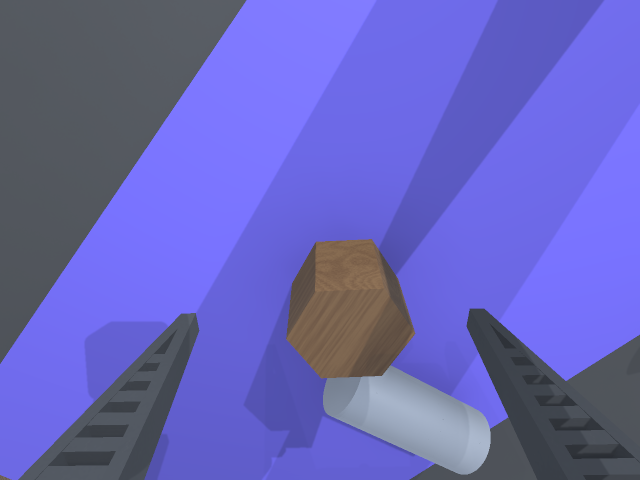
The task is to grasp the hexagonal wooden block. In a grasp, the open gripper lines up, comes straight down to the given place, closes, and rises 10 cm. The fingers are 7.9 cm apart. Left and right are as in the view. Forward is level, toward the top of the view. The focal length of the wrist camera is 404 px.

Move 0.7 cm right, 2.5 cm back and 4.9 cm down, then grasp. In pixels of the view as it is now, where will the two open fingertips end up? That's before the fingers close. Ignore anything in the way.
(252, 294) and (436, 291)

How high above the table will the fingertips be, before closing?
1.4 cm

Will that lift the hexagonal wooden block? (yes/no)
yes
